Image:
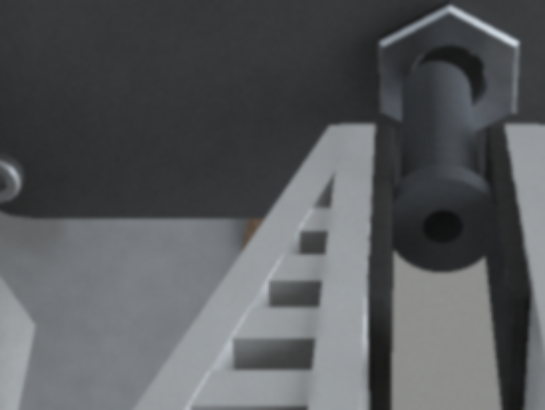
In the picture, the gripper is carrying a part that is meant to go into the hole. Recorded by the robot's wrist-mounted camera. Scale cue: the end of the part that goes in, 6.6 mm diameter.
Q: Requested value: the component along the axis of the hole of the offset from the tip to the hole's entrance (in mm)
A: 0

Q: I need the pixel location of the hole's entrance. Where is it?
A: [448, 80]

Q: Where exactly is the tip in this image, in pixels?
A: [435, 92]

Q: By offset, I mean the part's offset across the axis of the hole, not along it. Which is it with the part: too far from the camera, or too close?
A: Too far from the camera, 1 mm.

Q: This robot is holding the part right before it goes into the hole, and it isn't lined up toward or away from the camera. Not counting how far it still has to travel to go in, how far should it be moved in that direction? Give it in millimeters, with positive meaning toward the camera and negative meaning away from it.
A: +1 mm

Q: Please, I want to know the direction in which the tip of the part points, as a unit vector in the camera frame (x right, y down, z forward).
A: [0.00, -0.43, 0.90]

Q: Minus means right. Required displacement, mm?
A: -1 mm

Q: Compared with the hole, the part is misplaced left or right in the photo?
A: Left

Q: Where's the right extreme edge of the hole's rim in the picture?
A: [484, 78]

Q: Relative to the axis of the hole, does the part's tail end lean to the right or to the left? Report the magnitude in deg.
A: 0 degrees

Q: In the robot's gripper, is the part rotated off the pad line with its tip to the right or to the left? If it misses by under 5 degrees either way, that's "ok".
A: ok

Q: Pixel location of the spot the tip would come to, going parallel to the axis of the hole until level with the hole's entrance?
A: [435, 91]

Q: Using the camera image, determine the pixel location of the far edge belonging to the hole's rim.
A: [450, 111]
